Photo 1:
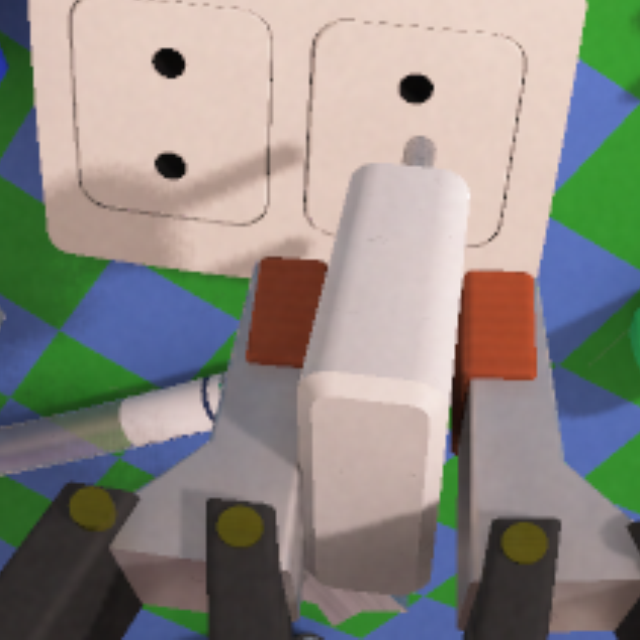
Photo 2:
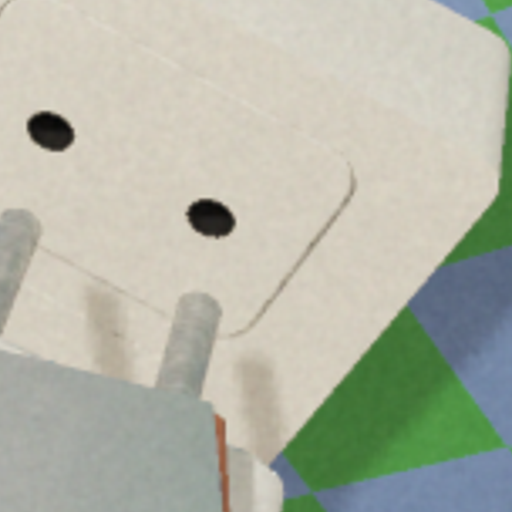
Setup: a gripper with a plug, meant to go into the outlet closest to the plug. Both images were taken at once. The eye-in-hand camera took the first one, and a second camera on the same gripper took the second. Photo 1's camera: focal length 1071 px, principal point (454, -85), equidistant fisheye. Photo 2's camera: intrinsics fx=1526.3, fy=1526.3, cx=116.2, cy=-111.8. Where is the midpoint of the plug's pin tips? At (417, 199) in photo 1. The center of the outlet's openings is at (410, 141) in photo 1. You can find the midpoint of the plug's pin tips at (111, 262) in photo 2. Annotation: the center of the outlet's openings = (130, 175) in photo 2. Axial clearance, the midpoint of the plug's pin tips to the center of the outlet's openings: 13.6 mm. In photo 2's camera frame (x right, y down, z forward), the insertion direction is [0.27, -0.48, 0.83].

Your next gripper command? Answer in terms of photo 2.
Swing the plug's tail end 2 deg left and 4 deg toward the camera, pivoting on its leading end. Turn it 2 deg clockwise, as seen from its tail end. Shift the plug 1.5 mm left and 1.3 mm away from the camera. Then slide it straight in.
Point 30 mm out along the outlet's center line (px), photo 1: (404, 260)
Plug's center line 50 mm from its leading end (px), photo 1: (373, 470)
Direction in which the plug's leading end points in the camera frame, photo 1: [0.07, -0.38, 0.92]
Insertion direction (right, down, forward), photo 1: [-0.01, -0.34, 0.94]
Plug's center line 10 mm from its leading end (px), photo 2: (83, 344)
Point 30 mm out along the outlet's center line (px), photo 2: (40, 392)
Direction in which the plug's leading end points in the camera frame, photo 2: [0.25, -0.56, 0.79]
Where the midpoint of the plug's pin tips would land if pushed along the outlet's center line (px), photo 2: (147, 172)
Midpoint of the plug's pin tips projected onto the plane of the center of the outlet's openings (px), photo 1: (418, 149)
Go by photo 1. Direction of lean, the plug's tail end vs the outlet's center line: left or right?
Left
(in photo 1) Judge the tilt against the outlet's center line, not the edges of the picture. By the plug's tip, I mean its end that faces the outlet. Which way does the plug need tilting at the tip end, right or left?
Left
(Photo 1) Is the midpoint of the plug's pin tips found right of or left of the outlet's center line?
Right
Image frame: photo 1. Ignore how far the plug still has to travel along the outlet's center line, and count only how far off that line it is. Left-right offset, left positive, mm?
-1.4 mm
